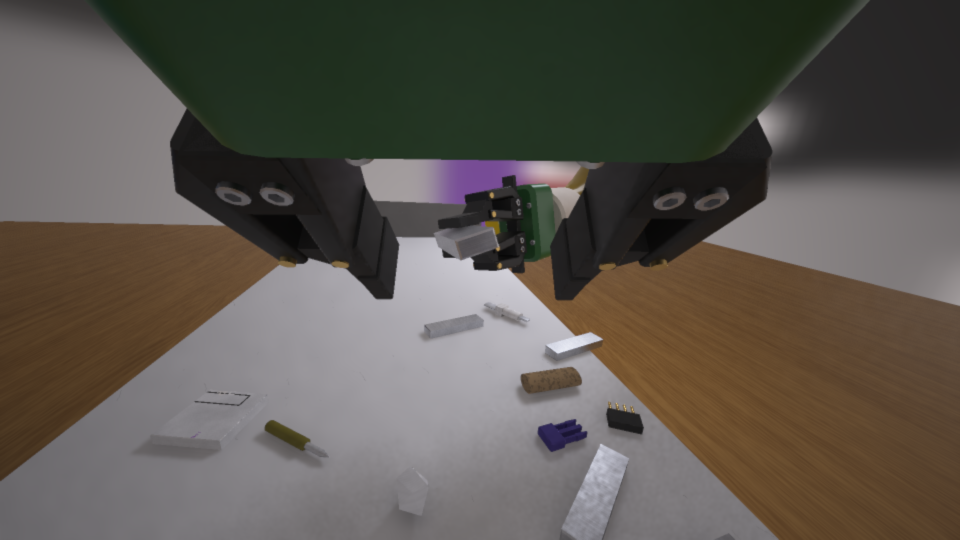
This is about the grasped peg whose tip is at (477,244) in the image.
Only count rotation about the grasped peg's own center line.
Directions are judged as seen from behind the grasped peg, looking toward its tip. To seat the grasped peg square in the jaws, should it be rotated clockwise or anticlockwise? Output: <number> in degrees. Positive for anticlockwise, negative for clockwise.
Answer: 10
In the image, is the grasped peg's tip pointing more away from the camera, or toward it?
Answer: Toward
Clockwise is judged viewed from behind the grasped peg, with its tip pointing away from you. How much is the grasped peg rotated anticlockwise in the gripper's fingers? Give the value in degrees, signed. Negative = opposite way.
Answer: -10
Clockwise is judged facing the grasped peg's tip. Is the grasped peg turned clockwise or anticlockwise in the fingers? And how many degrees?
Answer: Anticlockwise, 10°
